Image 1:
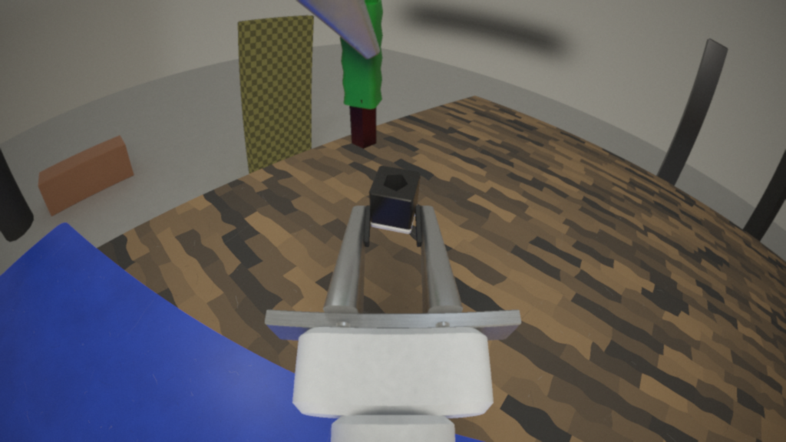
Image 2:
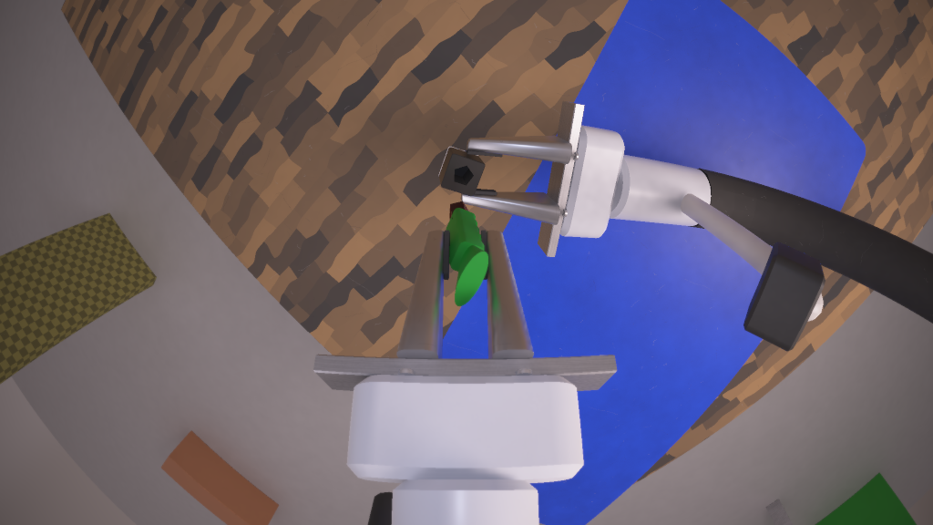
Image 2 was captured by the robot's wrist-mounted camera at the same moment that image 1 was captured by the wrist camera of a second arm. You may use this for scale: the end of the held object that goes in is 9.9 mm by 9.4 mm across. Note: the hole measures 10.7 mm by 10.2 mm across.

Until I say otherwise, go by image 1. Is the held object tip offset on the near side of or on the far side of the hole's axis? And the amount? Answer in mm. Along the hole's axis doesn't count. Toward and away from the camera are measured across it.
far side, 4 mm
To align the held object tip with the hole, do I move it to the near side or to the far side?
near side
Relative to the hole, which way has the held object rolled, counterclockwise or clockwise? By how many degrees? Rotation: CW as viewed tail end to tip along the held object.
clockwise, 4 degrees
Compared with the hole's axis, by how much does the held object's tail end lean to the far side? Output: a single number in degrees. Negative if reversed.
3
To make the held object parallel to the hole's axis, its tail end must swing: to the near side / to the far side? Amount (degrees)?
near side, 3 degrees
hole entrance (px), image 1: x=395, y=182
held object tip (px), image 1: x=364, y=141
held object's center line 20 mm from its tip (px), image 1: x=362, y=97
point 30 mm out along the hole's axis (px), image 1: x=396, y=124
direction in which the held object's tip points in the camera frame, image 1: [-0.02, 0.66, 0.75]
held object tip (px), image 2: x=458, y=210
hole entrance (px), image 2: x=463, y=175
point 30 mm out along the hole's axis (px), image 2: x=470, y=191
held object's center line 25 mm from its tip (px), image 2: x=461, y=228
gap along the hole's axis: 20 mm
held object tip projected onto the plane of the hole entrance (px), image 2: x=454, y=198
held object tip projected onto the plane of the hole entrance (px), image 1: x=366, y=176
